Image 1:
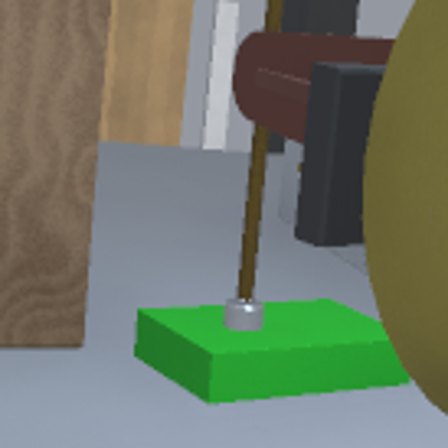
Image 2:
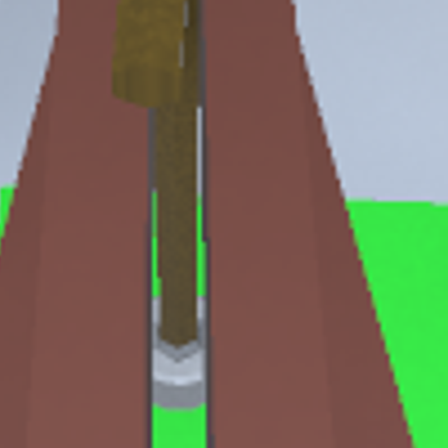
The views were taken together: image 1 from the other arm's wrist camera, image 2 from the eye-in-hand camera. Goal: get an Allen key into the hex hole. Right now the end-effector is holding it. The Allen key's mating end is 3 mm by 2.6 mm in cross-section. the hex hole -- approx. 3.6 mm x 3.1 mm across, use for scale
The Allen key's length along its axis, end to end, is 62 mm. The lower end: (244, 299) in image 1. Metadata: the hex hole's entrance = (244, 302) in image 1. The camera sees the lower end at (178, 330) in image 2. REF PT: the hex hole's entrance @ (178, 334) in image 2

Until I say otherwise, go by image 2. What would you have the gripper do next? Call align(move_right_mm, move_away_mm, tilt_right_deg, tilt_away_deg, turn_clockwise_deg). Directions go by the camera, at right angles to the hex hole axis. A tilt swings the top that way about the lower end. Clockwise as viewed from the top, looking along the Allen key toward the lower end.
align(0.0, 0.0, 0, 0, 0)

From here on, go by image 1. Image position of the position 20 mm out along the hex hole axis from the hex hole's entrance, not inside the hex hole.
(255, 196)

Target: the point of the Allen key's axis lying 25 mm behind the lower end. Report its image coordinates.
(257, 166)

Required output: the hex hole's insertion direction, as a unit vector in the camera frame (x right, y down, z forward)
[-0.12, 0.98, 0.16]

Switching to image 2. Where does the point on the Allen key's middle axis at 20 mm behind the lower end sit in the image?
(177, 179)

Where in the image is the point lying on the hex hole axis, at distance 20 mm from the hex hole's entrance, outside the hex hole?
(177, 183)

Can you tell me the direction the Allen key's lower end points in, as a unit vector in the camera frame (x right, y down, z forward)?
[0.01, 0.64, 0.76]

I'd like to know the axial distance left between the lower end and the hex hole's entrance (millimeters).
0.5

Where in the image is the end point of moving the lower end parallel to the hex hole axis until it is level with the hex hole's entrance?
(178, 334)

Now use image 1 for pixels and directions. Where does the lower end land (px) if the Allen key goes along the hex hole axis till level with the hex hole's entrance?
(244, 302)
